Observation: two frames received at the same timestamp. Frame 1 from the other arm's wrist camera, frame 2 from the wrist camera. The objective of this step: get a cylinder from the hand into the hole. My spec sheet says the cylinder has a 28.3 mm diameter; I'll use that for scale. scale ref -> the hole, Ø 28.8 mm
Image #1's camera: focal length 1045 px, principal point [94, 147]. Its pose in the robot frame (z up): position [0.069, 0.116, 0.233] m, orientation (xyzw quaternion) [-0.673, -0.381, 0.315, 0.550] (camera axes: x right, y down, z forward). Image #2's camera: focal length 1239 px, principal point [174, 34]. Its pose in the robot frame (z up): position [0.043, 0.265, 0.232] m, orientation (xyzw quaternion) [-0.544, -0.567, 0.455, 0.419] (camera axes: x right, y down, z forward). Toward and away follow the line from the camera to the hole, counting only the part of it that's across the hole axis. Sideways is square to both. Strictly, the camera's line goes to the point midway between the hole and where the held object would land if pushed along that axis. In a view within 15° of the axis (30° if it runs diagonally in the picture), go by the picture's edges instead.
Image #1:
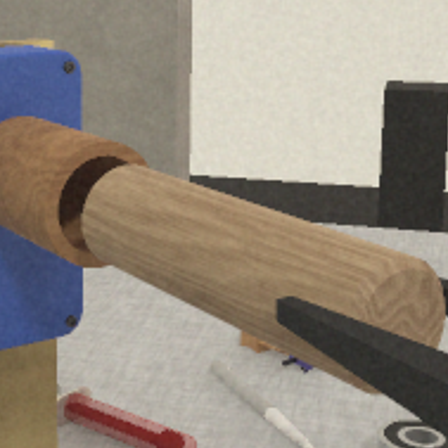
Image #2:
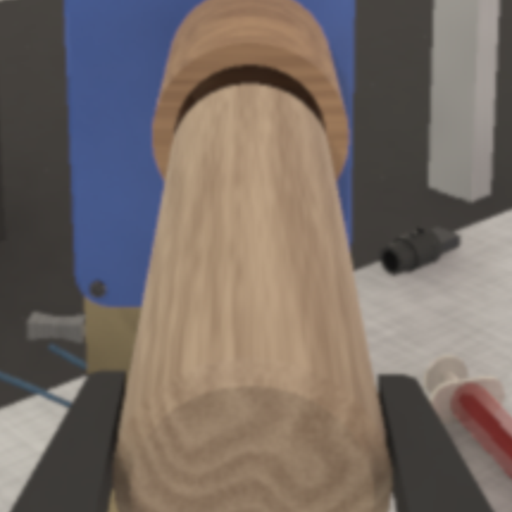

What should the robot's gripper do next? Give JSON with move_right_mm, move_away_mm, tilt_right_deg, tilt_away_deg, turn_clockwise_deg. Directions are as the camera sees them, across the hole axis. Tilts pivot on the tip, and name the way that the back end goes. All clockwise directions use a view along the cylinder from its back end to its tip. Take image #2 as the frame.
{"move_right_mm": 0.0, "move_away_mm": 0.0, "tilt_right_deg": 0, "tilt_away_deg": 0, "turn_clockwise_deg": 0}
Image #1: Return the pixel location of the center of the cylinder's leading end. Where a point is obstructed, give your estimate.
[122, 213]
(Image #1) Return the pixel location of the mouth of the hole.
[102, 205]
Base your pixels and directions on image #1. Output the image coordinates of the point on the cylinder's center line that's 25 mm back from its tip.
[174, 235]
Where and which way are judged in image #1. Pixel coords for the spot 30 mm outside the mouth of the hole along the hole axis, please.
[161, 229]
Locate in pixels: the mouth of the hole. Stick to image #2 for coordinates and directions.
[250, 138]
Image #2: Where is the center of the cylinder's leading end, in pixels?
[250, 157]
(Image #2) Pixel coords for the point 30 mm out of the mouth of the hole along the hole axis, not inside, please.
[250, 195]
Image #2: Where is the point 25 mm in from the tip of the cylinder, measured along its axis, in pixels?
[250, 209]
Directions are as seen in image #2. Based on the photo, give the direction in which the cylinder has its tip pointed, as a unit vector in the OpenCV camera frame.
[0.06, -0.24, 0.97]
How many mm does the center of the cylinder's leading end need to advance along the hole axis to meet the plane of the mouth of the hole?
10.8 mm
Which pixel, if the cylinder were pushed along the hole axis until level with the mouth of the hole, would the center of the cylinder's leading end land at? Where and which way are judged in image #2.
[250, 138]
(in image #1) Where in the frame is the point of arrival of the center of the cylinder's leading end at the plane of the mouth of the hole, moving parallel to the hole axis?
[102, 205]
